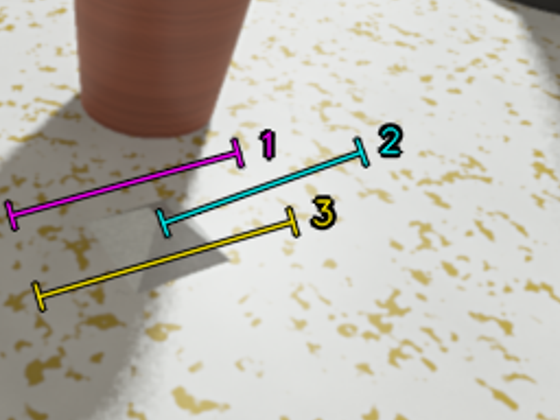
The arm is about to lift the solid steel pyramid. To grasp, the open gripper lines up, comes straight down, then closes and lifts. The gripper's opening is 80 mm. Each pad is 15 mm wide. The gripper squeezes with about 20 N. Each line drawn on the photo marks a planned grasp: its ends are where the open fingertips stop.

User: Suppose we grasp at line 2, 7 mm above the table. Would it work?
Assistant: No
